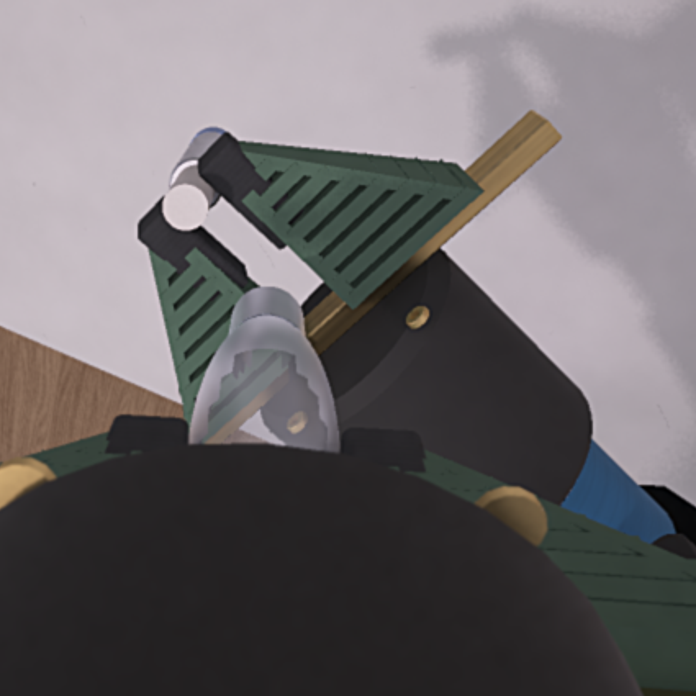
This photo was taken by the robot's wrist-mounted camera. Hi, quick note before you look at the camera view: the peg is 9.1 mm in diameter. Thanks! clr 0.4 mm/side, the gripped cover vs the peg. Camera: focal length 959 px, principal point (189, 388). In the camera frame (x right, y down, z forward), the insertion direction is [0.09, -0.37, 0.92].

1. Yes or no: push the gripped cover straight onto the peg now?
No. Swing the gripped cover's back end 3° down in the image, pivoting on its leading end. Shift the gripped cover 17.0 mm left and 21.2 mm up in the image. Then guide it straight on.
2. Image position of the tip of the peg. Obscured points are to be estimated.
(185, 207)
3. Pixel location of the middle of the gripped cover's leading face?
(267, 321)
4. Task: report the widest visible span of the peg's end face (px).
46 px
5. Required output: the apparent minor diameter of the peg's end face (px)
45 px
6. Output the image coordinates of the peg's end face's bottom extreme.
(185, 230)
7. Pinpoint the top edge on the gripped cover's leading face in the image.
(268, 285)
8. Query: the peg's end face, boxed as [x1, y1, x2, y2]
[162, 184, 208, 230]
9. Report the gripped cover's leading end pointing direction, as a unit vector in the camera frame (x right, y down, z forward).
[0.08, -0.32, 0.94]
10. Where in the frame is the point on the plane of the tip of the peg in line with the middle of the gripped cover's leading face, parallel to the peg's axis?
(267, 312)
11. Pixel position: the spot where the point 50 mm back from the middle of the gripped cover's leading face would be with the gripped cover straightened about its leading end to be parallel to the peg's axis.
(261, 422)
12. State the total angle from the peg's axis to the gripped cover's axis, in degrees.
3°
